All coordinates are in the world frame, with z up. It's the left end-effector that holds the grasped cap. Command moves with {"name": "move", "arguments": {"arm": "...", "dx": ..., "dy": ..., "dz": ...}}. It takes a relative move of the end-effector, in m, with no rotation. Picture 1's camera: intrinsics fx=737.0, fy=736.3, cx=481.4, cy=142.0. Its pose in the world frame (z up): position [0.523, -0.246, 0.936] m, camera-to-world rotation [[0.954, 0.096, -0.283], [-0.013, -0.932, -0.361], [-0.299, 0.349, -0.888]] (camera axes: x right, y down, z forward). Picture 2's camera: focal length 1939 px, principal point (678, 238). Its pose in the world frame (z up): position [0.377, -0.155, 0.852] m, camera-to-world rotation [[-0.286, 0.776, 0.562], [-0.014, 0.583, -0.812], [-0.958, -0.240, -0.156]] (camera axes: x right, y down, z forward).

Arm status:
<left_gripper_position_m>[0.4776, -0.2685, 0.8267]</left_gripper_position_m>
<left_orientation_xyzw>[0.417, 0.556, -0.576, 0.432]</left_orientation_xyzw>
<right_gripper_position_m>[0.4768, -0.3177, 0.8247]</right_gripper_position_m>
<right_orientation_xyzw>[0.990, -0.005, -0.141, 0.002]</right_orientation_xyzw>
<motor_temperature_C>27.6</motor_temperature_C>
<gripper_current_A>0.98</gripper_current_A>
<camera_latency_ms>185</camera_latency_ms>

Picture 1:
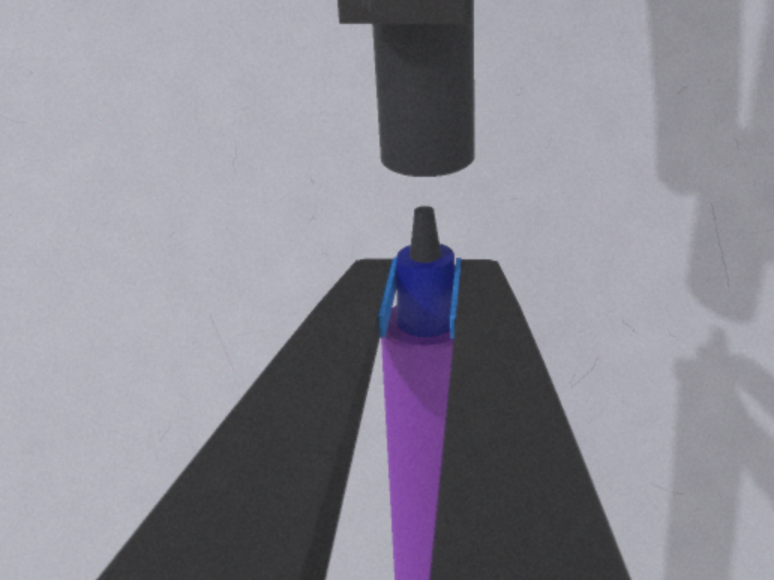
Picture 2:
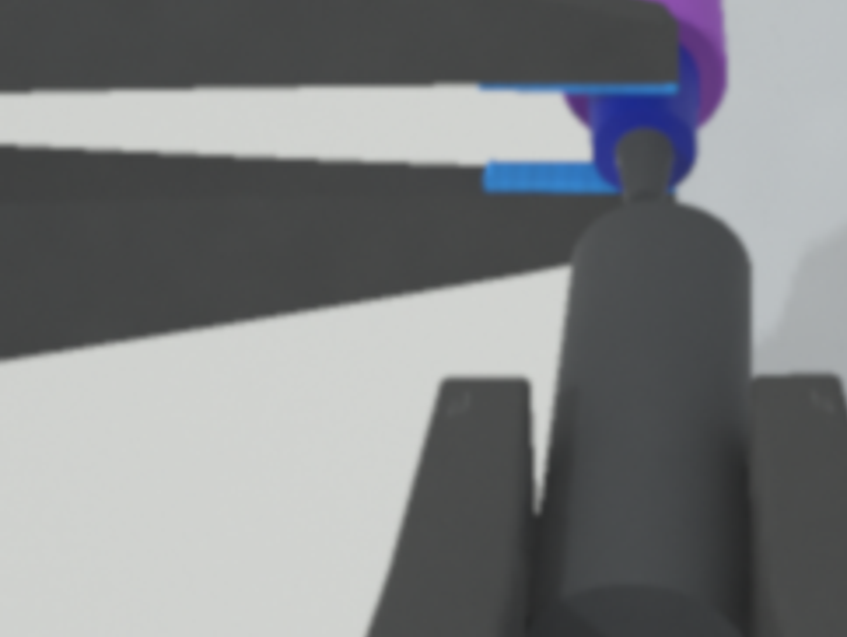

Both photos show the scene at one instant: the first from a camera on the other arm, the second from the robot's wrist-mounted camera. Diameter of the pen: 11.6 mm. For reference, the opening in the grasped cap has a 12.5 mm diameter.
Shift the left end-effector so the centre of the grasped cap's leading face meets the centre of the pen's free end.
{"name": "move", "arguments": {"arm": "left", "dx": -0.0004, "dy": -0.0092, "dz": 0.0020}}
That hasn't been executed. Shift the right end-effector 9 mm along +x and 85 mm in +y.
{"name": "move", "arguments": {"arm": "right", "dx": 0.0090, "dy": 0.0850, "dz": 0.0000}}
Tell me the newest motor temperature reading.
27.6 C
